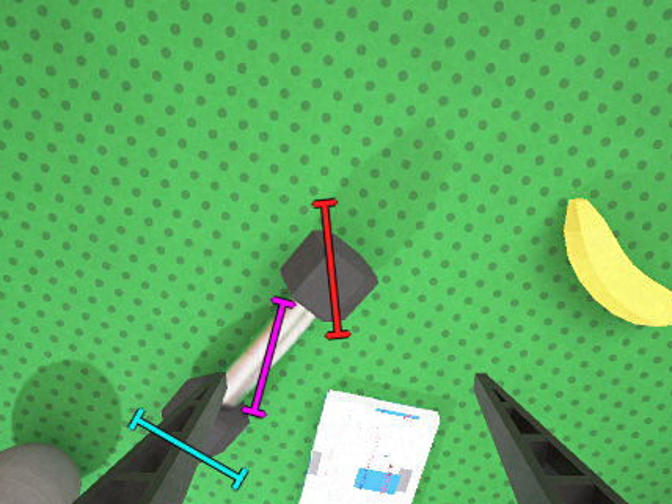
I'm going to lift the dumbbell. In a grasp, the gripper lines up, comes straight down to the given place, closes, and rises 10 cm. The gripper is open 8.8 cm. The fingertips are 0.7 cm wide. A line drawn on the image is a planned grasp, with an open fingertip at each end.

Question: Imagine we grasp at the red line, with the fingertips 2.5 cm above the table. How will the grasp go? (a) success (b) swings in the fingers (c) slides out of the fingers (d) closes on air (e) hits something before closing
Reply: c
